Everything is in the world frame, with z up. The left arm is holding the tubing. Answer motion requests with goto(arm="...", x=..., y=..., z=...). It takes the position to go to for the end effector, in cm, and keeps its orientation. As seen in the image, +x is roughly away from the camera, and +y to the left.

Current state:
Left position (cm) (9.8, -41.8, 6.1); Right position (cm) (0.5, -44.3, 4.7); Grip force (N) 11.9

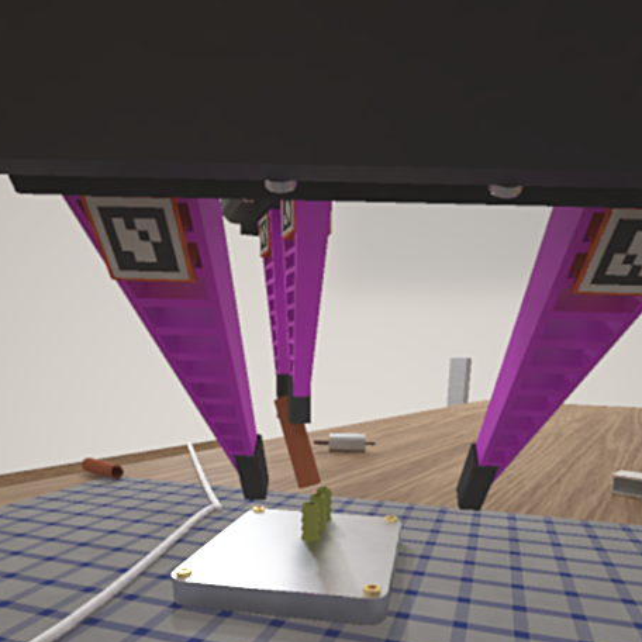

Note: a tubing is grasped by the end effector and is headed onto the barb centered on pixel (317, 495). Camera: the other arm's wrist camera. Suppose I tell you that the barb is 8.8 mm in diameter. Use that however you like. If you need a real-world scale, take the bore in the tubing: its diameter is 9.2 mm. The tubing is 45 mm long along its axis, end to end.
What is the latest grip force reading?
11.9 N

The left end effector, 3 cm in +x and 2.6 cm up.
goto(arm="left", x=12.8, y=-41.8, z=8.7)
